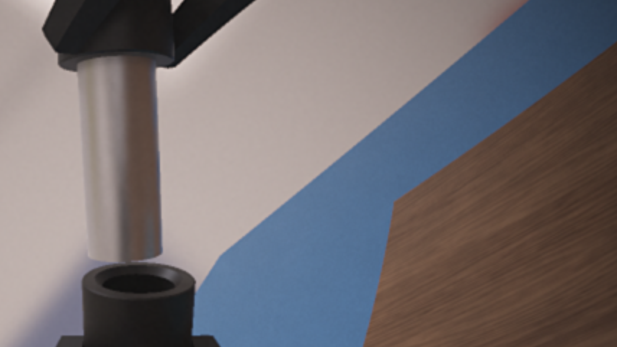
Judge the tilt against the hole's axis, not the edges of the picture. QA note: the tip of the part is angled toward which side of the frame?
Right
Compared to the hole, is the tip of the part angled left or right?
Right.
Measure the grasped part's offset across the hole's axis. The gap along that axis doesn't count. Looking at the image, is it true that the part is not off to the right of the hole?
Yes
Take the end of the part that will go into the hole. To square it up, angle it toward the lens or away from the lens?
Away from the lens
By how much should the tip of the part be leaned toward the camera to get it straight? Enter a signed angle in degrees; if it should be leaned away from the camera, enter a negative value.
-2.4°
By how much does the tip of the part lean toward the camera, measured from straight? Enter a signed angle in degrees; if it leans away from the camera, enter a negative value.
2.4°
